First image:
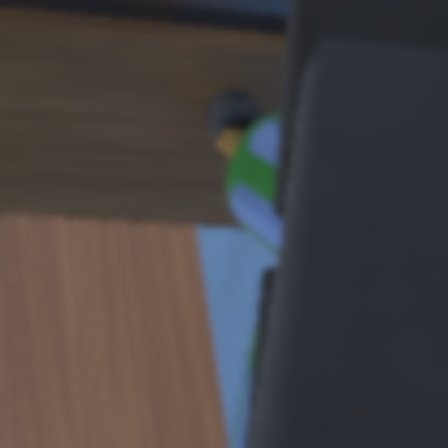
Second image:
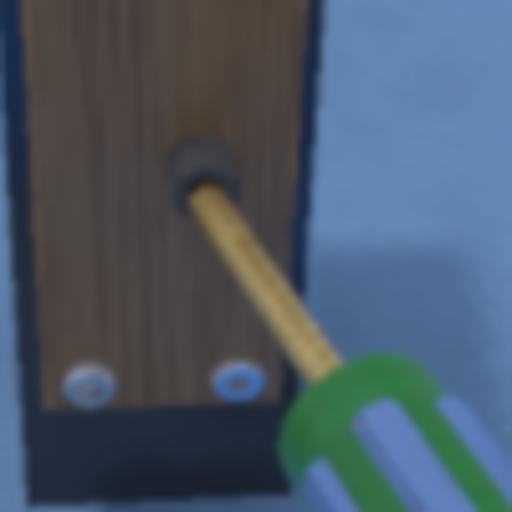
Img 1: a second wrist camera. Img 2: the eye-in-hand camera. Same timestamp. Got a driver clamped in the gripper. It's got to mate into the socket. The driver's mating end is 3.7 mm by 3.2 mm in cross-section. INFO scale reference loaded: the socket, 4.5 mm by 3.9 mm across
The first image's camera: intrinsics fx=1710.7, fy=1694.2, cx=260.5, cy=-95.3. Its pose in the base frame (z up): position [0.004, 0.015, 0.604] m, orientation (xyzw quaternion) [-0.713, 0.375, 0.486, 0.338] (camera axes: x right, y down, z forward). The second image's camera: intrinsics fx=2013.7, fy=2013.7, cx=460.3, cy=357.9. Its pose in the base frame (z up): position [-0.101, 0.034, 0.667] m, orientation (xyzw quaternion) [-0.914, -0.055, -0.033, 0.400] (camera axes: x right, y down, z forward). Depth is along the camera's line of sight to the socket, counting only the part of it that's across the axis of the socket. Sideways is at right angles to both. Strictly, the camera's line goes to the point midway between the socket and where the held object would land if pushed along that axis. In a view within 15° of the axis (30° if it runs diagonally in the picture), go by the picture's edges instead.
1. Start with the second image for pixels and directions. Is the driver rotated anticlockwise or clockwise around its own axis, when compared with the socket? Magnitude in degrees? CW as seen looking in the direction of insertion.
Hard to tell from this view: probably between 3.0° anticlockwise and 42.0° anticlockwise. A closer look or another angle would help.
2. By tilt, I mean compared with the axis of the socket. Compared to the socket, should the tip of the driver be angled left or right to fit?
Right.
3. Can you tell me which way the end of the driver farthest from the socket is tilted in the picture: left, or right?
Right
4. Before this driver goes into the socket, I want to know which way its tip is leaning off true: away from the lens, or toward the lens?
Away from the lens
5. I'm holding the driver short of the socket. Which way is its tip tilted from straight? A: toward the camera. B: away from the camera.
B
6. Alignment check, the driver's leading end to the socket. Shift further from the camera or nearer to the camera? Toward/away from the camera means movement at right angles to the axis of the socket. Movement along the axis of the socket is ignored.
further
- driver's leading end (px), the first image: (230, 140)
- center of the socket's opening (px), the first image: (240, 129)
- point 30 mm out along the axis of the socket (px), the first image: (302, 226)
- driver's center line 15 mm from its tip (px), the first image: (252, 154)
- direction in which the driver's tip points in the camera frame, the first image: [-0.20, 0.02, 0.98]
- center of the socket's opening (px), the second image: (205, 195)
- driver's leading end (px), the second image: (204, 200)
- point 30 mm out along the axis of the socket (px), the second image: (227, 393)
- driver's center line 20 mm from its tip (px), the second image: (278, 306)
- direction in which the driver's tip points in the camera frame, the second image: [-0.44, -0.57, 0.69]
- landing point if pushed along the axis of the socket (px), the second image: (202, 177)
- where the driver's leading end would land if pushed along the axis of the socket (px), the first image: (224, 130)
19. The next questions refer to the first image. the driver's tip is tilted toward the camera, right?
no
